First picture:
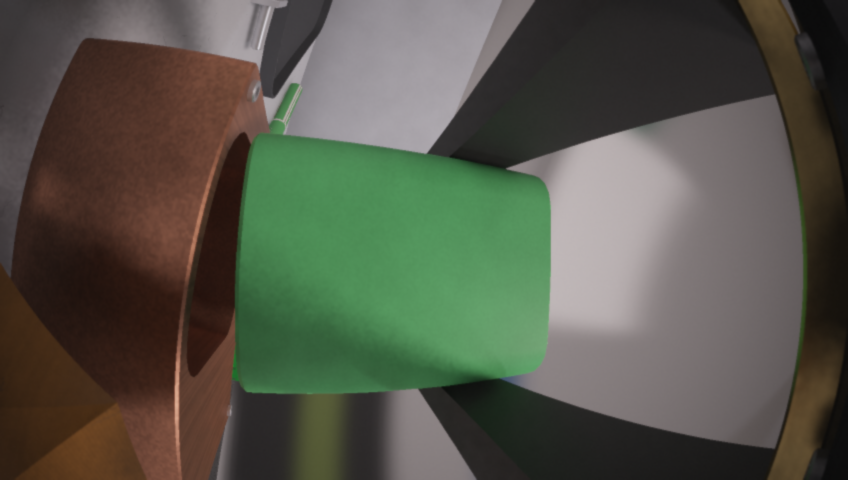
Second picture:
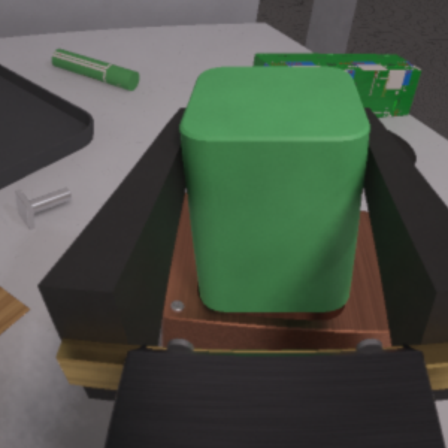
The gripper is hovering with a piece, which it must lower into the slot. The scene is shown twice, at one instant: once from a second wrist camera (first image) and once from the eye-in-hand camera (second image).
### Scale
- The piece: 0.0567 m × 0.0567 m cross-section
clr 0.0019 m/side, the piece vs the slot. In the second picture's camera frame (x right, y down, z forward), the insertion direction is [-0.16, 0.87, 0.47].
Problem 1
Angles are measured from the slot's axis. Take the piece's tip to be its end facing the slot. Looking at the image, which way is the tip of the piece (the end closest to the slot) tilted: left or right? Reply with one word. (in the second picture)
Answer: right
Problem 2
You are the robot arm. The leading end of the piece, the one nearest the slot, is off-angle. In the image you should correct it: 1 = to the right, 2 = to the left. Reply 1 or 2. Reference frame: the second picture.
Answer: 2
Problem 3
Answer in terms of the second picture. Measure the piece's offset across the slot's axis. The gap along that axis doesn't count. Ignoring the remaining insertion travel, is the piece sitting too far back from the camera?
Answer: No.
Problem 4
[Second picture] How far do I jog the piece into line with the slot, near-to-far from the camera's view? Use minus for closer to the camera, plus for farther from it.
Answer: +7.6 mm
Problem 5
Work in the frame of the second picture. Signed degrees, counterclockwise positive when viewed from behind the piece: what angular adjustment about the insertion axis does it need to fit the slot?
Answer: +3
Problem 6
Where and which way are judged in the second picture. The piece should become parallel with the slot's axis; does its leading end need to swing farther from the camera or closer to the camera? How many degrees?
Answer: closer, 1 degree
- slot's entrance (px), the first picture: (228, 254)
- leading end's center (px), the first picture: (254, 262)
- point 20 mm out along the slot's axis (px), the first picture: (293, 270)
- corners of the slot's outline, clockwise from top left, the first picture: (239, 116), (264, 176), (231, 330), (184, 392)
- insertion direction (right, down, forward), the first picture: [-0.91, -0.23, -0.35]
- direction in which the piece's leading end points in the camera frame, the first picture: [-0.93, -0.07, -0.37]
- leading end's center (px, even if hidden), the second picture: (274, 261)
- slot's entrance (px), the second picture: (270, 264)
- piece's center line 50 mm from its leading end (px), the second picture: (274, 156)
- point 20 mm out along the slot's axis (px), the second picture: (278, 229)
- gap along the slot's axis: 9.0 mm
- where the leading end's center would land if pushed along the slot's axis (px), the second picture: (271, 276)
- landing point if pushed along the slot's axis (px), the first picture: (223, 254)
